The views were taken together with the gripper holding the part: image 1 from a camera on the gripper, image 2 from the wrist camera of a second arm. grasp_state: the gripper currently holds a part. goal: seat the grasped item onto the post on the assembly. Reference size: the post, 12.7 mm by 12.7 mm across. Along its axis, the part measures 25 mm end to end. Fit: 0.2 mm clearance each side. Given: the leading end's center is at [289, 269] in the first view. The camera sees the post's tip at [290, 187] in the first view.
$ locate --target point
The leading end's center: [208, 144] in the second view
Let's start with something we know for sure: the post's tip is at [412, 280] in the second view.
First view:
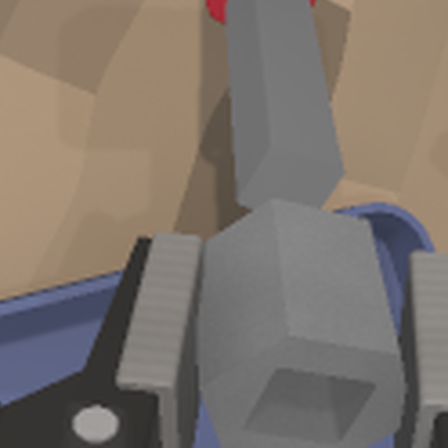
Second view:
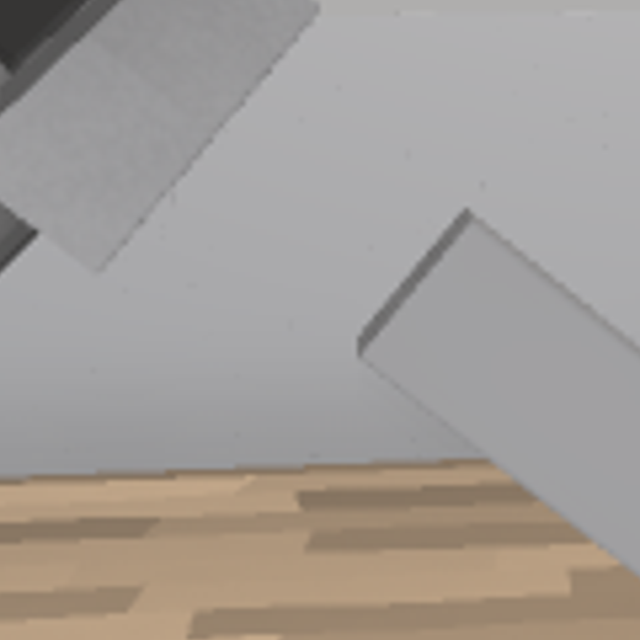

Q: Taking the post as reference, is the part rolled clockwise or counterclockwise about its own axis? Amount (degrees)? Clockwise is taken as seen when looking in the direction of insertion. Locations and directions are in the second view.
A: Counterclockwise, 6.8 degrees
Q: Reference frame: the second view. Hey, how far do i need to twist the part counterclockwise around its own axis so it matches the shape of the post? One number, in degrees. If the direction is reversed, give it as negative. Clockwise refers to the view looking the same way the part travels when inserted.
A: -6.8
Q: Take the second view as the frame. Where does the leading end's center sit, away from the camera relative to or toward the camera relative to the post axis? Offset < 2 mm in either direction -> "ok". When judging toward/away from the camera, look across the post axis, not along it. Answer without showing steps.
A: ok
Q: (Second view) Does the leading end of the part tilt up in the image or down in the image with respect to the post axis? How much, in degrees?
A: 0.0 degrees
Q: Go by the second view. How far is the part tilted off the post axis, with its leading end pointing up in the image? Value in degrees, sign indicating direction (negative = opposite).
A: 0.0
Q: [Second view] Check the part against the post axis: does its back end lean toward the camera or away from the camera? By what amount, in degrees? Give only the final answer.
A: 0.0 degrees
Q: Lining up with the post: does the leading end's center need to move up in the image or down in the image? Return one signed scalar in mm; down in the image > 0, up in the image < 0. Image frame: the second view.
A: -1.4
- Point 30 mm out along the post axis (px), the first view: [312, 331]
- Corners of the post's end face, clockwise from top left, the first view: [272, 143], [347, 170], [307, 227], [235, 203]
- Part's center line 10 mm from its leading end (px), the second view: [94, 54]
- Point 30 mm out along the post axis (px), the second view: [75, 13]
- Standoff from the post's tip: 17.3 mm
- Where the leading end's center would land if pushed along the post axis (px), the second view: [399, 294]
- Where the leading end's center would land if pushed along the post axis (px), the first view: [279, 191]
